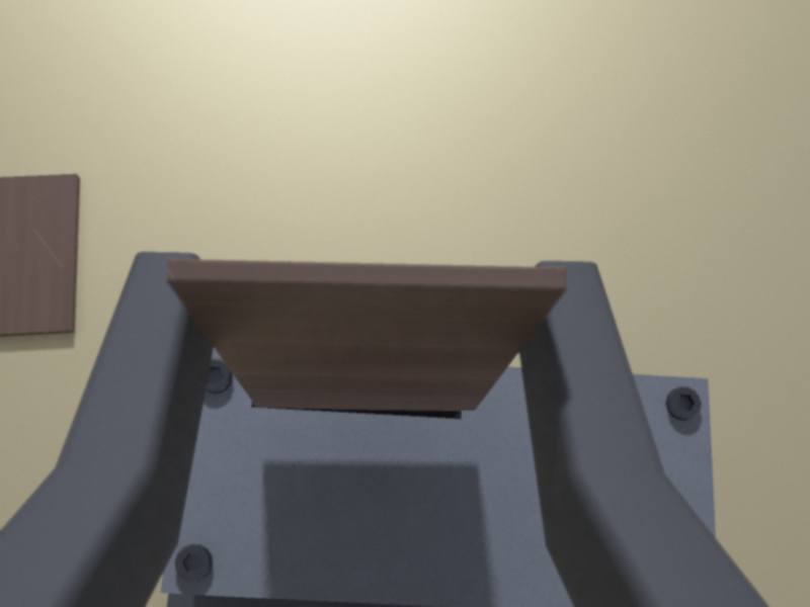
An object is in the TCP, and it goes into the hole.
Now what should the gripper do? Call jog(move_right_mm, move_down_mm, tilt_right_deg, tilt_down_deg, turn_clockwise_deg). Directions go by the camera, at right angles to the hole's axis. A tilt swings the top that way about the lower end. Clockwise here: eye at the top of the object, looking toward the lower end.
jog(-1.8, -0.5, 0, 0, 2)
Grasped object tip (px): [366, 403]
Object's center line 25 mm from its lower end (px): [367, 376]
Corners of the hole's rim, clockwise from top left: [252, 393], [462, 405], [461, 419], [251, 407]
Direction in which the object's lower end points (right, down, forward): [-0.05, 0.28, 0.96]
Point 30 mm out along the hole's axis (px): [355, 375]
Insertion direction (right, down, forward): [-0.05, 0.28, 0.96]
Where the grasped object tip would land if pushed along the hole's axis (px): [366, 409]
